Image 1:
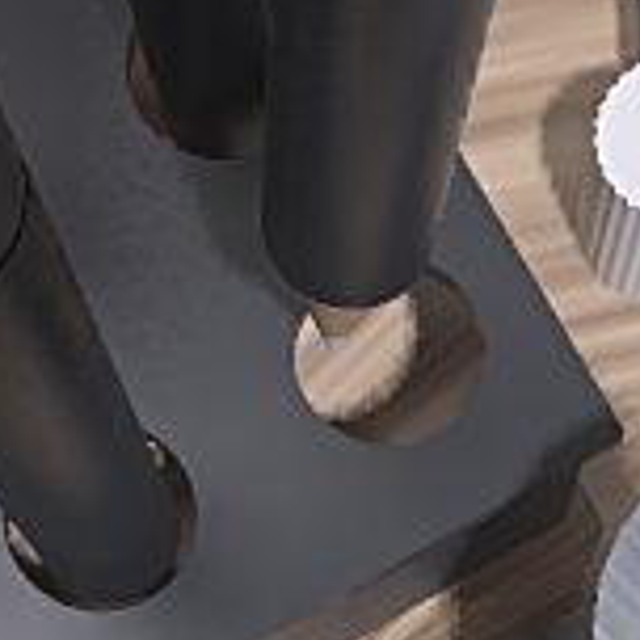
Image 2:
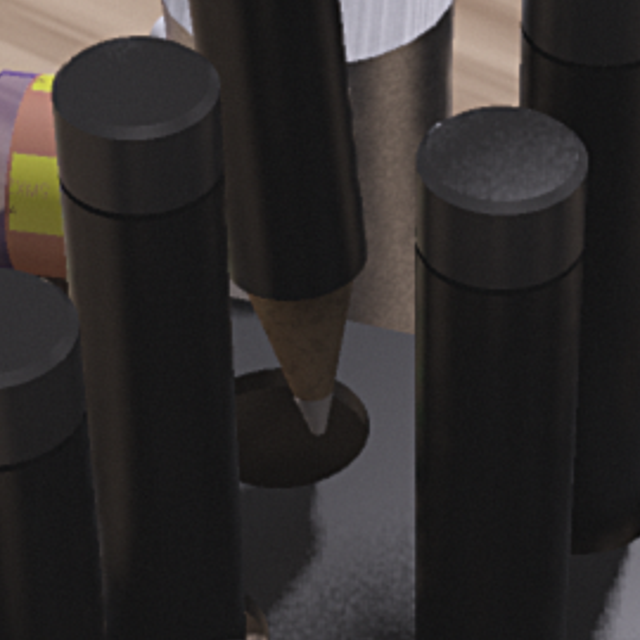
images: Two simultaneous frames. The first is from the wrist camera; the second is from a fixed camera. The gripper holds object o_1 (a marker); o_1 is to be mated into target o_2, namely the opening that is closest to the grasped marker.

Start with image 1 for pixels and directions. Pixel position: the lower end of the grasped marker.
(331, 342)
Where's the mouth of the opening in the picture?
(389, 350)
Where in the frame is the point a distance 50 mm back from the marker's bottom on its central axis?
(366, 96)
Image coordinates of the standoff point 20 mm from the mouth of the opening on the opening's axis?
(387, 272)
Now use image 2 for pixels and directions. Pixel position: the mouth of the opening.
(281, 426)
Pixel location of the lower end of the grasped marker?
(318, 430)
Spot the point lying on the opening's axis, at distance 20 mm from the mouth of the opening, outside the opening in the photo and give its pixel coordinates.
(277, 313)
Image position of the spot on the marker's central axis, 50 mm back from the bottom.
(278, 111)
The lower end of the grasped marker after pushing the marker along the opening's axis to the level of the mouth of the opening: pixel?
(318, 450)
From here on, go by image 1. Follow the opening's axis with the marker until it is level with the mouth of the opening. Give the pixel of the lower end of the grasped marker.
(333, 355)
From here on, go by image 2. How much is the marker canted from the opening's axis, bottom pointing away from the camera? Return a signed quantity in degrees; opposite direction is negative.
-5
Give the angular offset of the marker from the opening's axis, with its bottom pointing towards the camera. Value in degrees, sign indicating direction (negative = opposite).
5
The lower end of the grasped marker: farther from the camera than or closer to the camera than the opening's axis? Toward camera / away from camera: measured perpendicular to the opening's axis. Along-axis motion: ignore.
closer
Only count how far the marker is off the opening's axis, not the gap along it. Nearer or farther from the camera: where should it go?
farther
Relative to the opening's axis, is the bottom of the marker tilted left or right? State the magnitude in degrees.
right, 4°
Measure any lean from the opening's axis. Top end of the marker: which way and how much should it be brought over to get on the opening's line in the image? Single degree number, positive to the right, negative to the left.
4°
